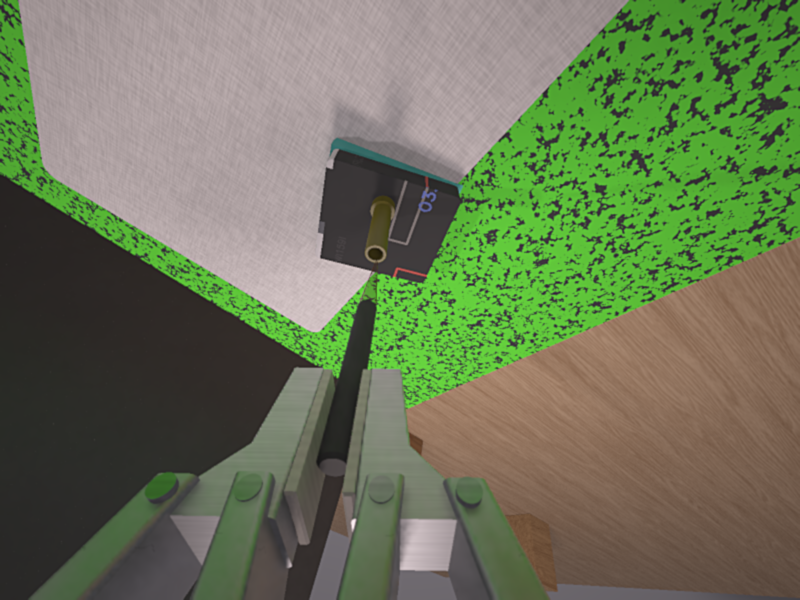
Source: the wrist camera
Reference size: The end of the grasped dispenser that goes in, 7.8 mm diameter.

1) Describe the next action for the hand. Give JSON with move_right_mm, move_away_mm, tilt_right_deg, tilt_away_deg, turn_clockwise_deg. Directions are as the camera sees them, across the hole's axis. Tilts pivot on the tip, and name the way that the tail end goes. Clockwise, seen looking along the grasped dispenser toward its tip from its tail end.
{"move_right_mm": -1.3, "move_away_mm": 3.2, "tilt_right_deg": 1, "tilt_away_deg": 15, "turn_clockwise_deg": 0}
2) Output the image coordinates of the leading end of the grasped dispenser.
(376, 262)
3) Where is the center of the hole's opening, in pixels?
(375, 254)
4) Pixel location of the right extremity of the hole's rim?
(383, 255)
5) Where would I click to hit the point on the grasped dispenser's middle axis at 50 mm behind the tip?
(366, 308)
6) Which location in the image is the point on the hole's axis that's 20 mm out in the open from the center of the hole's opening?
(371, 276)
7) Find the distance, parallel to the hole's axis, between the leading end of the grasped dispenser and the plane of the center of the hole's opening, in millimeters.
11.5 mm
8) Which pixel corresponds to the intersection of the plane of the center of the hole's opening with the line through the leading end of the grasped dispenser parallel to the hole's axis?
(378, 250)
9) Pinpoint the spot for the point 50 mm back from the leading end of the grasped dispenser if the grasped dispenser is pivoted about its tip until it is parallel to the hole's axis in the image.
(365, 332)
